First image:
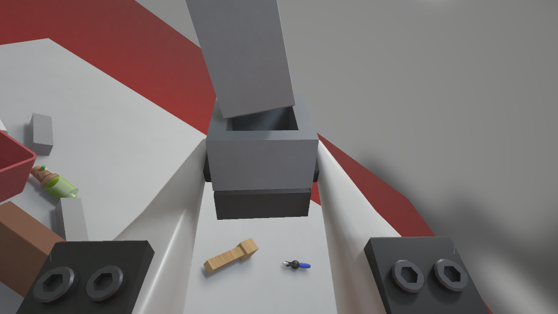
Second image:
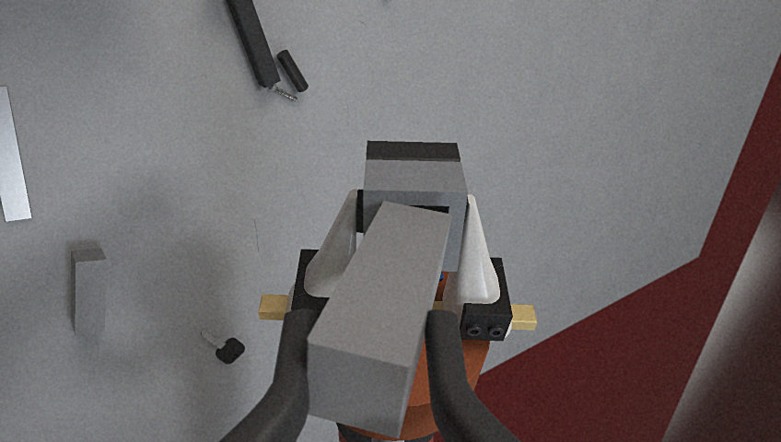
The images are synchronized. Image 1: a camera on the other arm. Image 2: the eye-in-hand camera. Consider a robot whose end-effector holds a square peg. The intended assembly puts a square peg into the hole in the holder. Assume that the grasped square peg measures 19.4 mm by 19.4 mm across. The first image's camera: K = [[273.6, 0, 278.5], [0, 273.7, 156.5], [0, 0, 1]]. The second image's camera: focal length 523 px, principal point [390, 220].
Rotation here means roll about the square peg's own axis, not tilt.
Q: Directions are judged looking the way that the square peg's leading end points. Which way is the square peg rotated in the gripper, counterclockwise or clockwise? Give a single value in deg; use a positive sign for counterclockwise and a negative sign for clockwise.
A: -5

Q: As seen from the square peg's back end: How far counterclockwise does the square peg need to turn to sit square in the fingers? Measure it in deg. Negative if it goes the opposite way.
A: +5

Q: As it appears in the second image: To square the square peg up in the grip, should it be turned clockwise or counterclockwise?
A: counterclockwise

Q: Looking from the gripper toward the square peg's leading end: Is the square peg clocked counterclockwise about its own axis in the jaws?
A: no
